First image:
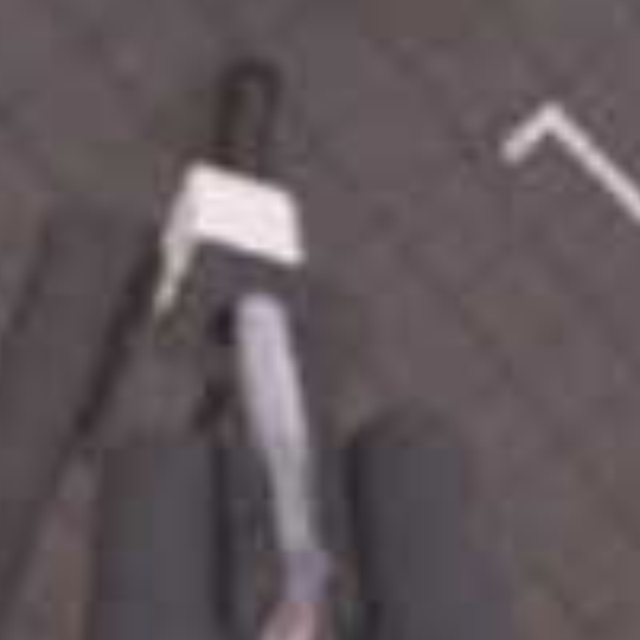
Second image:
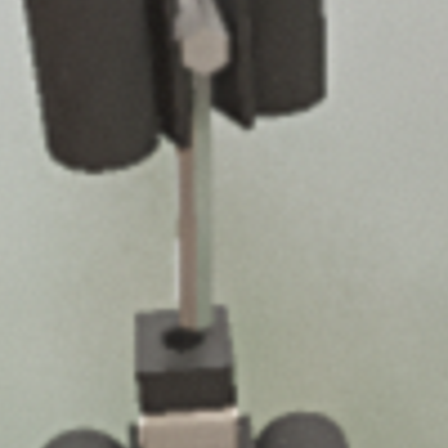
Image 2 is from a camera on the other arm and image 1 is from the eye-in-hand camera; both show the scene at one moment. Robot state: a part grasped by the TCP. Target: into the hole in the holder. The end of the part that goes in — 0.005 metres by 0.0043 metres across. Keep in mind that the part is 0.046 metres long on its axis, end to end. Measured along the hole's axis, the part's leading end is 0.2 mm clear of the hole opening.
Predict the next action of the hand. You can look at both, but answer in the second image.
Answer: Swing the part's rear end 2.5° left, pivoting on its tip. Twist it 3.1° clockwise, as seen from its rear end. Move the part 1.9 mm left and 3.1 mm closer to the camera. Then push it straight in.
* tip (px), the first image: (257, 312)
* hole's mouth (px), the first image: (230, 328)
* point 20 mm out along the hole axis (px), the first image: (238, 437)
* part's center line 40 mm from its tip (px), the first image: (300, 556)
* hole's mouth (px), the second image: (182, 337)
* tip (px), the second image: (195, 321)
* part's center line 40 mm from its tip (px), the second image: (190, 31)
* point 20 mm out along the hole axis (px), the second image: (171, 201)
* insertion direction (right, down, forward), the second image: [0.07, 0.87, 0.49]
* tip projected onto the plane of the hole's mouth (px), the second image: (196, 322)
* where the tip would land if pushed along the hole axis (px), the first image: (257, 310)
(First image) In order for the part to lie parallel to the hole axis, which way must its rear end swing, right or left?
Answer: left
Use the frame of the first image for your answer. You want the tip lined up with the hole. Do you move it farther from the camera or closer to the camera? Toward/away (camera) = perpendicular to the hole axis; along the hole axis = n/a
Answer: farther
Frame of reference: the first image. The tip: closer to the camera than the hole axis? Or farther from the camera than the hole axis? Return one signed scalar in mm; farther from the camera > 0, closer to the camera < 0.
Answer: -2.0
